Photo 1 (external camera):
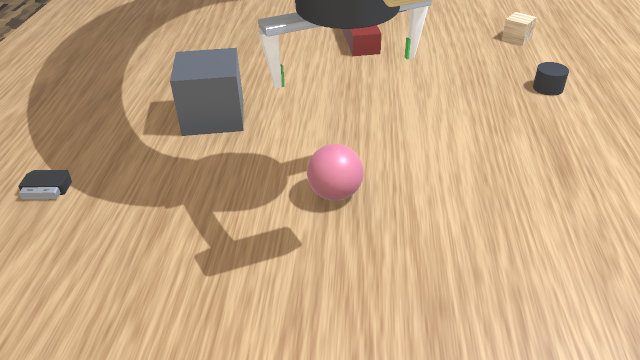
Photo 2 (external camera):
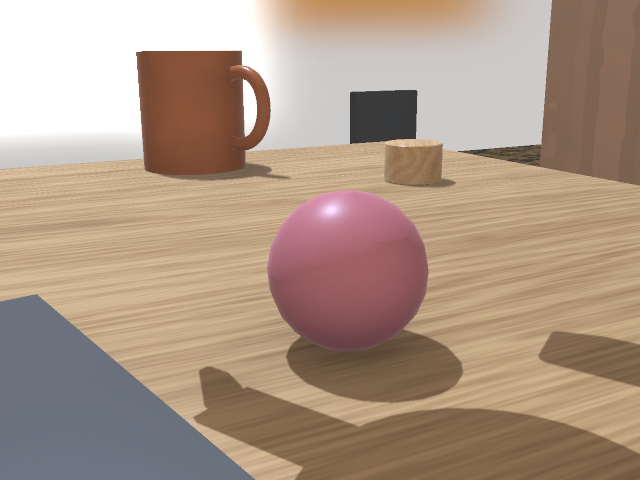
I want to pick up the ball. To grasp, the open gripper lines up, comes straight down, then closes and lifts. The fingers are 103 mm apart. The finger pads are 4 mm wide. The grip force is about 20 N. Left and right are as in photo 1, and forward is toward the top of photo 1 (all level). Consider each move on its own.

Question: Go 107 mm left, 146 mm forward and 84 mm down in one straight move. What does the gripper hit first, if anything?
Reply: The cube

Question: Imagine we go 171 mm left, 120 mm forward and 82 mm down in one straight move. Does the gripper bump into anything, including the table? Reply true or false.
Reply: true

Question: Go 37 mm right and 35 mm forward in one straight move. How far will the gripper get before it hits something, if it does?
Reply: All the way
